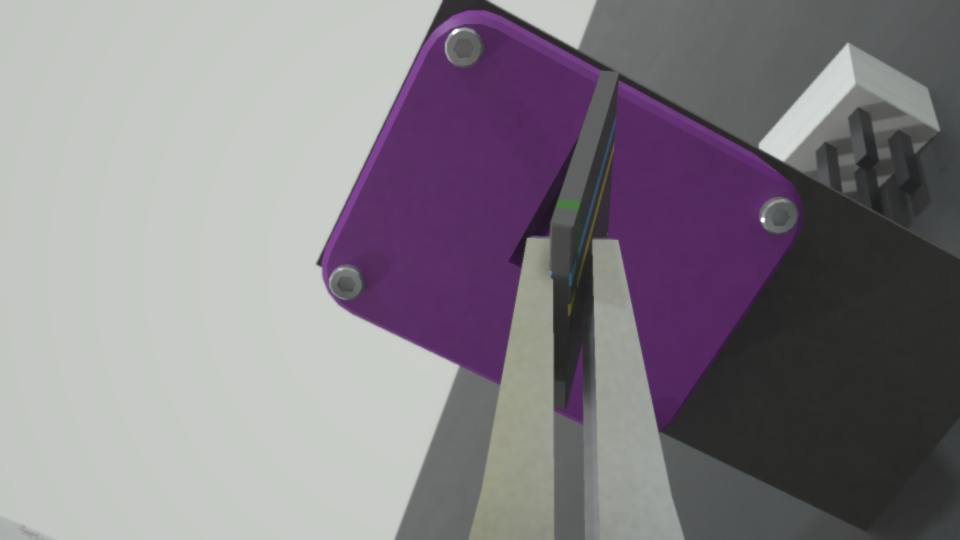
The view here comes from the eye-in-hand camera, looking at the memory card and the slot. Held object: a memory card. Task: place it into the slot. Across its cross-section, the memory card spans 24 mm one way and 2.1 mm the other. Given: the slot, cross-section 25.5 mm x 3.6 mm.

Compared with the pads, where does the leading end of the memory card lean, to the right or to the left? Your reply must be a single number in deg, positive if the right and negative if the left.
13
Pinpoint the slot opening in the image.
(556, 197)
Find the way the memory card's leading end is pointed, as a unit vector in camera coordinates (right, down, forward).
[0.25, -0.61, 0.75]
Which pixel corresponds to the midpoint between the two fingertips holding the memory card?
(568, 255)
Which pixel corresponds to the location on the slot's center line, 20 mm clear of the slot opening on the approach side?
(565, 236)
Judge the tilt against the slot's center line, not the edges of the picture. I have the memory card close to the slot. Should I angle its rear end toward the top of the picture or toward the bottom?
Top
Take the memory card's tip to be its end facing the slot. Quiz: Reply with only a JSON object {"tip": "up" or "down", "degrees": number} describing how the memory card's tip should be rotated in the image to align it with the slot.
{"tip": "down", "degrees": 19}
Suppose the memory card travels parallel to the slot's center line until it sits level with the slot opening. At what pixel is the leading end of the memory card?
(589, 127)
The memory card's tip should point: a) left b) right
a
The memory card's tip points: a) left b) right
b
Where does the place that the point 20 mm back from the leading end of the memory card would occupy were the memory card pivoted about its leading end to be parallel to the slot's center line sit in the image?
(625, 199)
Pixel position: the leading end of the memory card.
(605, 158)
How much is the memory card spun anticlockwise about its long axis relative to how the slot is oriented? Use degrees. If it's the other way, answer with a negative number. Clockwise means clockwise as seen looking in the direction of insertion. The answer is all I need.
27
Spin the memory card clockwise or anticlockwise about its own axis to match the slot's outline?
Clockwise
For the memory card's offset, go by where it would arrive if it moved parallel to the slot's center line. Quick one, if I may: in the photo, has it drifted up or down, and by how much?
Up, 10.9 mm
